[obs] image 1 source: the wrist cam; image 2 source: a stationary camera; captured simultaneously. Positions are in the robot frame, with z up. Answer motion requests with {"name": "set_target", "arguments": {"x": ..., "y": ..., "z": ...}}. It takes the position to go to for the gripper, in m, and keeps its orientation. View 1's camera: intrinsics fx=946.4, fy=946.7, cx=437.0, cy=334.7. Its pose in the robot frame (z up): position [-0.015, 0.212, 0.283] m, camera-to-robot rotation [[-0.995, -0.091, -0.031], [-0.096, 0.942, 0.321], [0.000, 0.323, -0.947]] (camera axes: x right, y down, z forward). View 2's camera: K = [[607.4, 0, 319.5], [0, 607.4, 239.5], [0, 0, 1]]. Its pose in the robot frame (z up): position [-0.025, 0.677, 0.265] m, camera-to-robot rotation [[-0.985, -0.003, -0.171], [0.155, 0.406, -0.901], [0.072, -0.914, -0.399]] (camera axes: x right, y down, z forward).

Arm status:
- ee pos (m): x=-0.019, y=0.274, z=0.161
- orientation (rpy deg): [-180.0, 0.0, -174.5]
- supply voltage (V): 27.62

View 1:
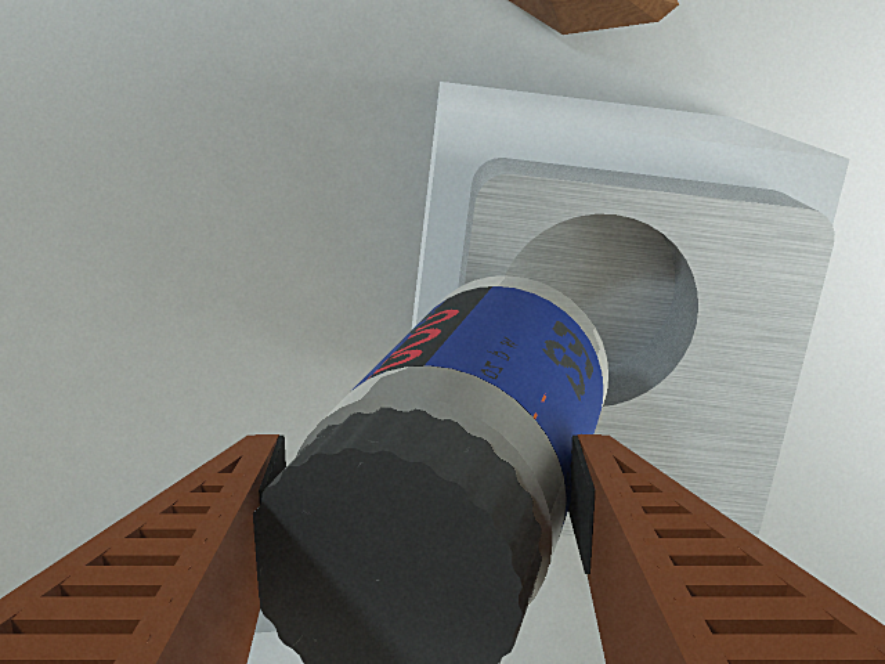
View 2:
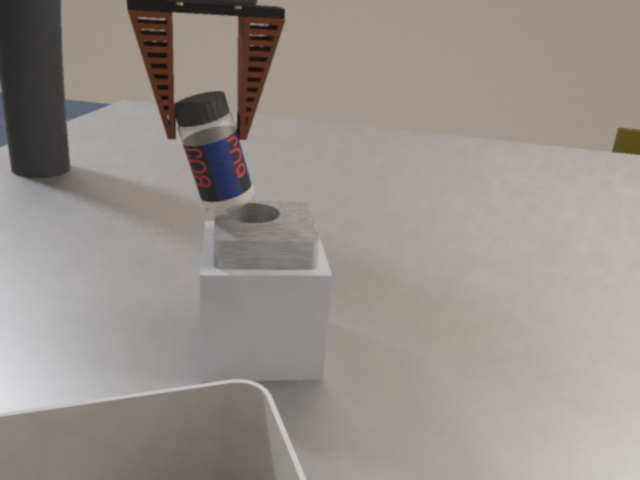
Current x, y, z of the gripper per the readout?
x=-0.019, y=0.274, z=0.161
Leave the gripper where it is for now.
{"name": "set_target", "arguments": {"x": -0.019, "y": 0.274, "z": 0.161}}
